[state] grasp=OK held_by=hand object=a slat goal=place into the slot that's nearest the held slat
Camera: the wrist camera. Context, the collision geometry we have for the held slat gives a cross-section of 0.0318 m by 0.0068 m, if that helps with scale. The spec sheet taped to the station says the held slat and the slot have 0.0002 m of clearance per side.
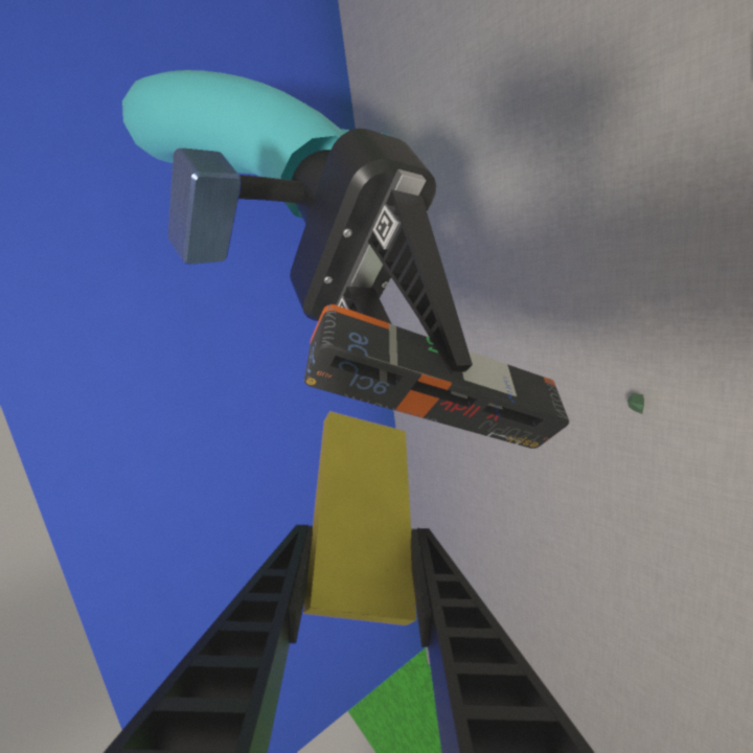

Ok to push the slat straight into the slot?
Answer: Yes. It's lined up and straight, so push it straight in.
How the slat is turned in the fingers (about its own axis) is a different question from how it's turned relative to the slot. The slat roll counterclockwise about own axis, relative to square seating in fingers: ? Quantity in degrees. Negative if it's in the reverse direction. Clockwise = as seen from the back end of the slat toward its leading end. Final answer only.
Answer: -21
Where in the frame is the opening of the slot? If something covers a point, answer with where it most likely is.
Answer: [366, 371]
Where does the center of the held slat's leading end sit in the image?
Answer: [365, 425]
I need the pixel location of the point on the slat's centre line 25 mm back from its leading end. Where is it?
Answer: [364, 483]
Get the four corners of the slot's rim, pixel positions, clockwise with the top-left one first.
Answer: [335, 355], [403, 376], [396, 385], [329, 366]
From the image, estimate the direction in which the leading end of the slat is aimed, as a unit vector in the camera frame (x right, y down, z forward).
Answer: [0.01, -0.73, 0.68]
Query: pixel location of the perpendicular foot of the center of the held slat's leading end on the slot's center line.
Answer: [365, 425]
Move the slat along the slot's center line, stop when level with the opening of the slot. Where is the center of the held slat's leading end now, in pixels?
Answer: [367, 371]
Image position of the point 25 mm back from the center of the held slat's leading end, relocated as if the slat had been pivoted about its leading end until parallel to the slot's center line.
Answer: [363, 484]
